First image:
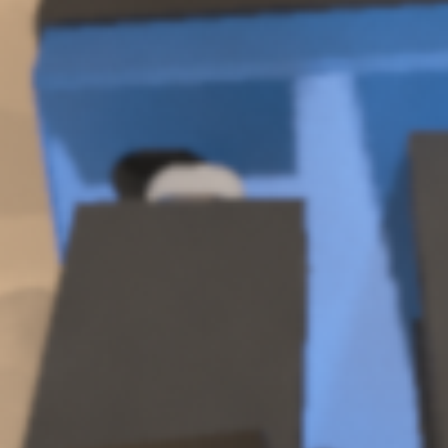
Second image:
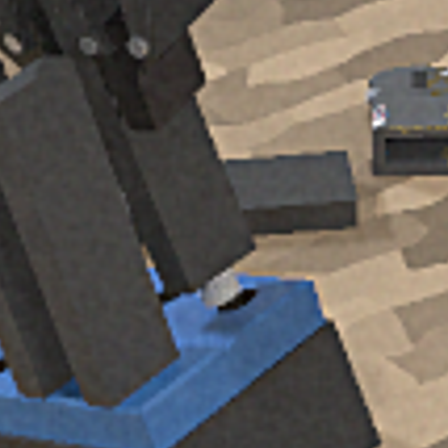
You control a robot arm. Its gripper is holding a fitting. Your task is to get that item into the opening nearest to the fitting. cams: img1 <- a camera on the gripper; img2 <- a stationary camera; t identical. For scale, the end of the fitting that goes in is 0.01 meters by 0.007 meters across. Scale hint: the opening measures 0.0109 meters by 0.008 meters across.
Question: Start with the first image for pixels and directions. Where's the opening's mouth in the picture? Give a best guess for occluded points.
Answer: (161, 180)
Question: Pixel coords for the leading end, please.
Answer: (197, 192)
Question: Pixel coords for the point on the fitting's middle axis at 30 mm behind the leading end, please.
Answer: (171, 404)
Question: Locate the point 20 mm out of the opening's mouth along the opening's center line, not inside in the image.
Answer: (144, 289)
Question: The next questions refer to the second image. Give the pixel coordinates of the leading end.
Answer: (223, 298)
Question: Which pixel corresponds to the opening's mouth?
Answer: (237, 300)
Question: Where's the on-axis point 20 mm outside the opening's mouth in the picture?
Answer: (211, 224)
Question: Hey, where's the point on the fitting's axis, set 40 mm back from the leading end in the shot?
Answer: (157, 140)
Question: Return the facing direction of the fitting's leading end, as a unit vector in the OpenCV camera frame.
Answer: [0.40, 0.86, 0.33]
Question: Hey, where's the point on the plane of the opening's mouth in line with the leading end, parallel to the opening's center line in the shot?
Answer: (226, 309)
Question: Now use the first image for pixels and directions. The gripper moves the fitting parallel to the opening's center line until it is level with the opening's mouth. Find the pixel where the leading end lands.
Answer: (199, 177)
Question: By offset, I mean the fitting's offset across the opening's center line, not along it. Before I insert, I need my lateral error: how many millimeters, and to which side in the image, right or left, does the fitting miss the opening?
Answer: 3.9 mm, right
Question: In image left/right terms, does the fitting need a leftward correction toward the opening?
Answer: Yes
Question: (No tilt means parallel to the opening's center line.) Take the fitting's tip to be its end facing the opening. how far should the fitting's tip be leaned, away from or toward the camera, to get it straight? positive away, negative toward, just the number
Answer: +7.2°
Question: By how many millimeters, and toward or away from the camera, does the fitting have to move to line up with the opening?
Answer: 0.9 mm away from the camera.
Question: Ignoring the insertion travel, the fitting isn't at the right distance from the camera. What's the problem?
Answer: It's too close to the camera.
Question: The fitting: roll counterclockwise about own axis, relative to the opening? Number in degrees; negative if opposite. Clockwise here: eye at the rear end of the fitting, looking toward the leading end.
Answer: 0.0
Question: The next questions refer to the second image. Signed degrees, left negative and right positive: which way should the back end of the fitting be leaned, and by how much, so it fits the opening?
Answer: +3.2°
